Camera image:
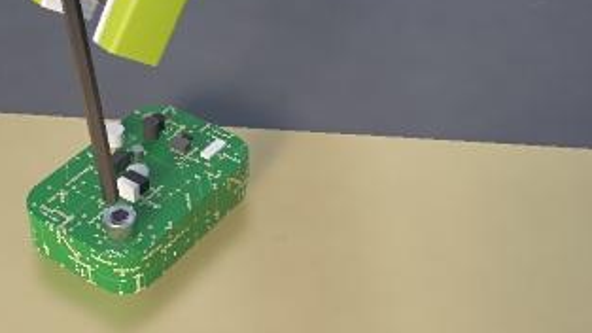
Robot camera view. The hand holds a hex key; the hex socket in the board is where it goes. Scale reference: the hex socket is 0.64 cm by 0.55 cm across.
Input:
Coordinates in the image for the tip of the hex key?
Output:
(112, 200)
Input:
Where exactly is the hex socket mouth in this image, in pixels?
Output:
(119, 215)
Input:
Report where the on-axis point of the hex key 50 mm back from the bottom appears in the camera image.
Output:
(83, 62)
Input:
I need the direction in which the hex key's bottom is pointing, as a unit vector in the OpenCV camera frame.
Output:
[0.08, 0.81, 0.57]
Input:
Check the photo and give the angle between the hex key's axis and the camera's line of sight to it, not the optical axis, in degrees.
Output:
57°
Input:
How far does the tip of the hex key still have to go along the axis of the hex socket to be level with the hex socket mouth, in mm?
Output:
4.9 mm
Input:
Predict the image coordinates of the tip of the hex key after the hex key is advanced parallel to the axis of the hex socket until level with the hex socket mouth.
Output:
(113, 211)
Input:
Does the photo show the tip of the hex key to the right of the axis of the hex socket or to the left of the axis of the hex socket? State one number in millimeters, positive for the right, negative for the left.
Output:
-2.0
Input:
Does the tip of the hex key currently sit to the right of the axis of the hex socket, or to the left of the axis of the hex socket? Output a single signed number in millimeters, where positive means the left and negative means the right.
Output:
2.0
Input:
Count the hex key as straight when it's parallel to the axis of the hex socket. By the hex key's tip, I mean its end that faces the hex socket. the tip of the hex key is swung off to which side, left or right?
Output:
right
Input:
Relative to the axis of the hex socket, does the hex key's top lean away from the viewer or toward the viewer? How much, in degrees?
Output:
away, 8°
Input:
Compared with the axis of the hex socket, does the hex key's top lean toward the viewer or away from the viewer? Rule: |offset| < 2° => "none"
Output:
away
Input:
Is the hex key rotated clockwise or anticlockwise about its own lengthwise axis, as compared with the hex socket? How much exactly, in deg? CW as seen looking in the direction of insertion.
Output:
Can't tell exactly from this view: somewhere between 32° clockwise and 8° anticlockwise. A closer look or another angle would help.
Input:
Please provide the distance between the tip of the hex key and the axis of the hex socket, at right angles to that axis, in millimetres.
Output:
2.7 mm
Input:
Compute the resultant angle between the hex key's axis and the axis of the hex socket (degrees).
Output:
10°
